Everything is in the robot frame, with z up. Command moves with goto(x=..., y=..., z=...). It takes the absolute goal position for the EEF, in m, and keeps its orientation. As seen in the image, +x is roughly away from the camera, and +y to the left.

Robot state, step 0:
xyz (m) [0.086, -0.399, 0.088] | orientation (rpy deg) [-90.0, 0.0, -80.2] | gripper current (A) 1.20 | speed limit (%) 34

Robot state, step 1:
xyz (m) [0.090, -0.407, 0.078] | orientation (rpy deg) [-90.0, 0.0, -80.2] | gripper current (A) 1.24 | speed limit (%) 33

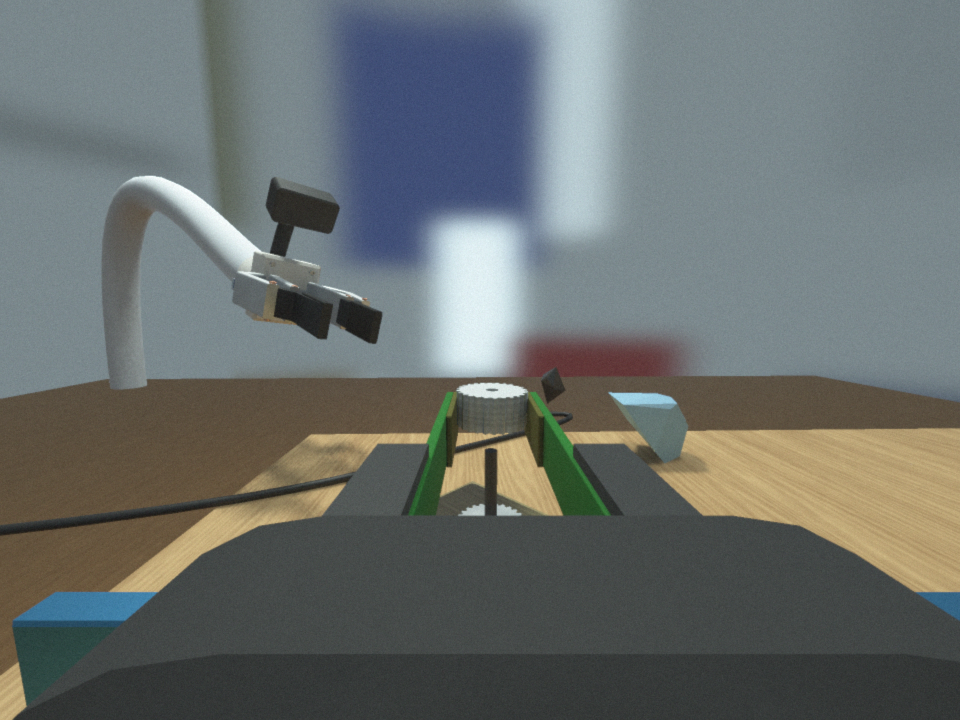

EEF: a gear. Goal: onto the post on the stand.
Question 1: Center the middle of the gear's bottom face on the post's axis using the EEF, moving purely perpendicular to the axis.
goto(x=0.085, y=-0.408, z=0.078)
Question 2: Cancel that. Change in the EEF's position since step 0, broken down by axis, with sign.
[0.004, -0.008, -0.010]
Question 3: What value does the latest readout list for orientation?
[-90.0, 0.0, -80.2]
